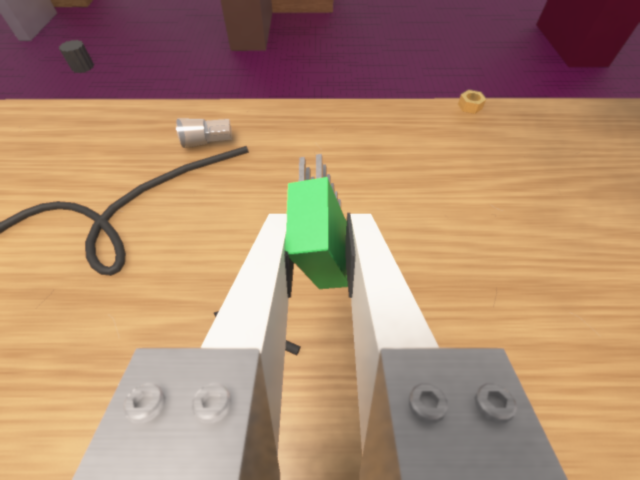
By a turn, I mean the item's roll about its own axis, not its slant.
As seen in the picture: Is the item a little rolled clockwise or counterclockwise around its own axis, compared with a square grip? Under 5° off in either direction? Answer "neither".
Counterclockwise
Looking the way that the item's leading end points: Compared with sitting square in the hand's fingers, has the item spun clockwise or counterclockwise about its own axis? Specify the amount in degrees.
15° counterclockwise
